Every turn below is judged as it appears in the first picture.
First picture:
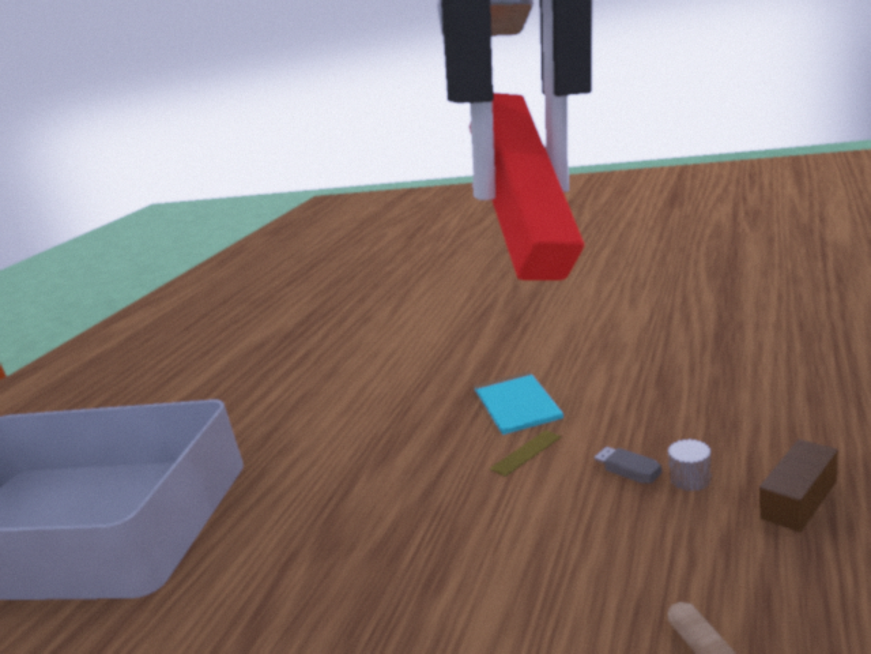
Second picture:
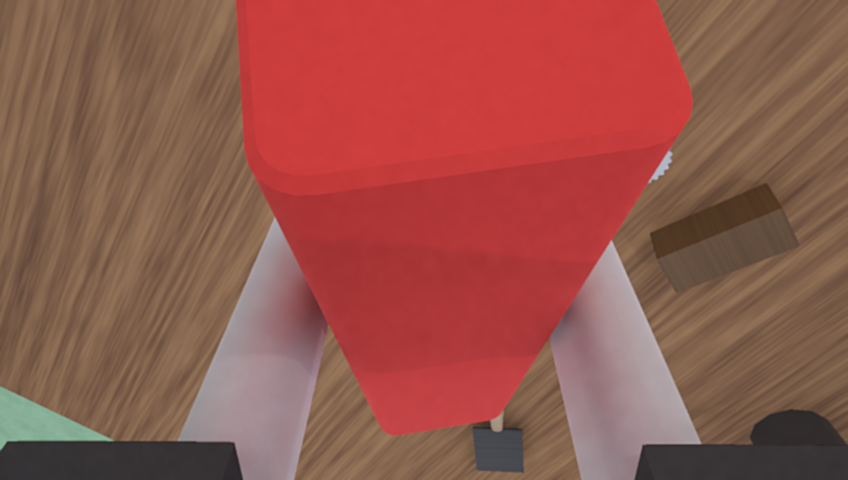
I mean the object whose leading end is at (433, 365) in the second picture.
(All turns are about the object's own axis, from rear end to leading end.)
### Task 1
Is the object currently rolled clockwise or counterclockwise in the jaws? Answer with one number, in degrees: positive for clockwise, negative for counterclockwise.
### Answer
9
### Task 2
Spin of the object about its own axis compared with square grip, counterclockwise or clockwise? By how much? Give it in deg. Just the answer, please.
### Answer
Clockwise, 9°
